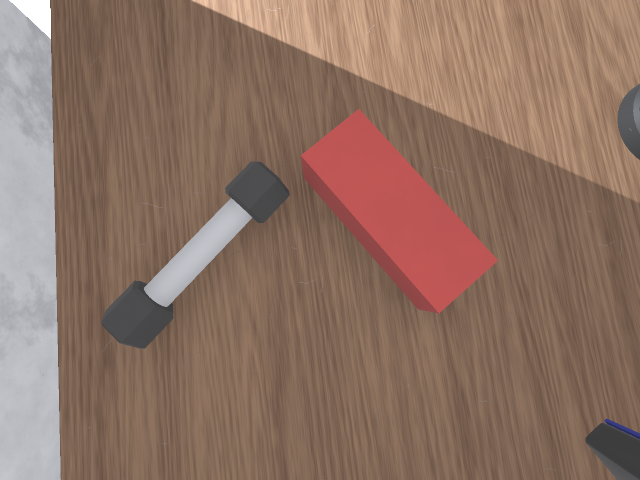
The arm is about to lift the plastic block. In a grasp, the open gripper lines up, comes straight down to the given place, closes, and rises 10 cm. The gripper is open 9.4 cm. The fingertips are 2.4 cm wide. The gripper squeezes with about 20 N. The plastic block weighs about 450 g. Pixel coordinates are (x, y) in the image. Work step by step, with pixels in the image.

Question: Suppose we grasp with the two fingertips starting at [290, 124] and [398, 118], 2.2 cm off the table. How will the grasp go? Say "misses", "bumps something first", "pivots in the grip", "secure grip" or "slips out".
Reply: Way in: clear.
The fingers overlap it by 3.4 cm from their tips.
They meet a corner or a slope.
That's too steep for friction to hold.
Answer: slips out
